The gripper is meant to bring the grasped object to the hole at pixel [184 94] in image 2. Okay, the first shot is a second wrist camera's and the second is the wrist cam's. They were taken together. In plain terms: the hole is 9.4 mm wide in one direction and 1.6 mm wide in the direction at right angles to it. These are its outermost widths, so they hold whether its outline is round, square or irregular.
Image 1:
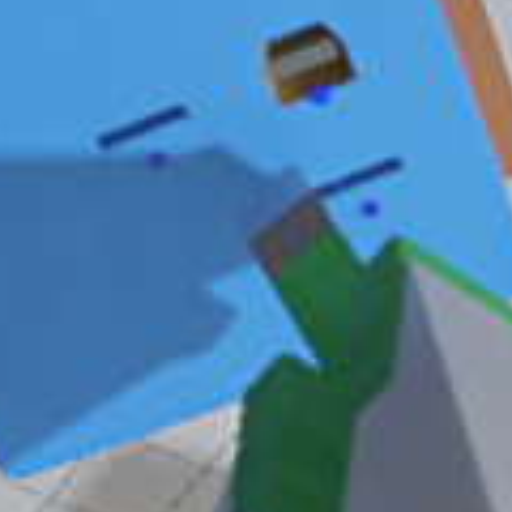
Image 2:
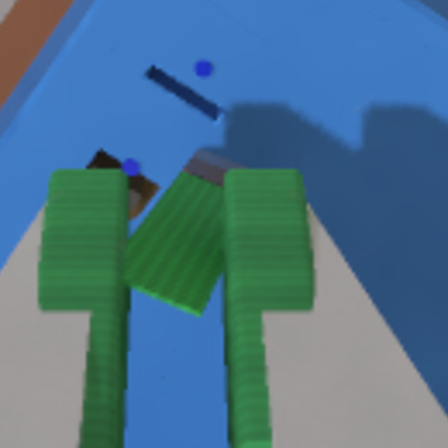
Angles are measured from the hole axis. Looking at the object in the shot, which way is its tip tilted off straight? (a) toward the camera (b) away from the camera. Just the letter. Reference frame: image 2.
b

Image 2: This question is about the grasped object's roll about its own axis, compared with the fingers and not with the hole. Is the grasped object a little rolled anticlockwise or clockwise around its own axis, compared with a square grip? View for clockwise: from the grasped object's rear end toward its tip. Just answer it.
Clockwise

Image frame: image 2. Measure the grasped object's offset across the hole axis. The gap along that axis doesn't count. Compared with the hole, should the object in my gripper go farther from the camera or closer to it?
It should go closer to the camera.

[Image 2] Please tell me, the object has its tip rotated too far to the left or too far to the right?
Too far to the right.

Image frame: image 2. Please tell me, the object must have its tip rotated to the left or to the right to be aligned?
To the left.

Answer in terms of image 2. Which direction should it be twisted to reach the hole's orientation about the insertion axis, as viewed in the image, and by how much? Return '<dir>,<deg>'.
clockwise,15

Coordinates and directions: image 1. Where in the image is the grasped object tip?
x=265, y=194

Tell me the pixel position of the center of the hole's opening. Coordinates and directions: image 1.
x=357, y=179

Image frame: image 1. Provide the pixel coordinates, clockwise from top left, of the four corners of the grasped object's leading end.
x=232, y=220, x=296, y=165, x=299, y=169, x=235, y=223

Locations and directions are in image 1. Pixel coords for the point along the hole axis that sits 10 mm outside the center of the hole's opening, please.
x=373, y=237

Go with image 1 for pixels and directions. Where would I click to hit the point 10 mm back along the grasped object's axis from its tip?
x=303, y=253

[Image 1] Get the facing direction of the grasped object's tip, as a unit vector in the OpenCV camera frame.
[-0.41, -0.50, 0.76]

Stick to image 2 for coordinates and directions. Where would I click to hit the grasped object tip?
x=232, y=164

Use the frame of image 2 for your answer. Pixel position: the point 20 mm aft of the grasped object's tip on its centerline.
x=201, y=214

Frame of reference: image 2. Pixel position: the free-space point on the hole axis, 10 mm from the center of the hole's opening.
x=177, y=133

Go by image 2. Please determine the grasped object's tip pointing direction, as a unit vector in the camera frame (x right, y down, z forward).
[0.19, -0.10, 0.98]

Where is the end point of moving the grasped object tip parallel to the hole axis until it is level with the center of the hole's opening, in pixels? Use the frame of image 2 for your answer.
x=233, y=158

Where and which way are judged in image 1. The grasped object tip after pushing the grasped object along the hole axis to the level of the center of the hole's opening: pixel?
x=264, y=186

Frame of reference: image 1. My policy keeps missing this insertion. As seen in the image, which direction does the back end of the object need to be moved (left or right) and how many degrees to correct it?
Left, 14 degrees

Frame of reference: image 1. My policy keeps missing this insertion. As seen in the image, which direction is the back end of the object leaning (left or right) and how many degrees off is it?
Right, 14 degrees
